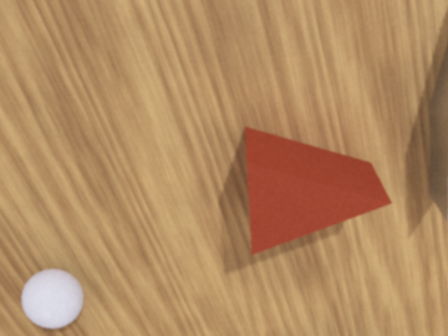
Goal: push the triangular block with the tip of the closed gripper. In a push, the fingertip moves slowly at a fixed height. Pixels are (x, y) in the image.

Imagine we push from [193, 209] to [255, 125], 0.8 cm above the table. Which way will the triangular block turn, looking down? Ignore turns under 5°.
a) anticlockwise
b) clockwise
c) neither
b
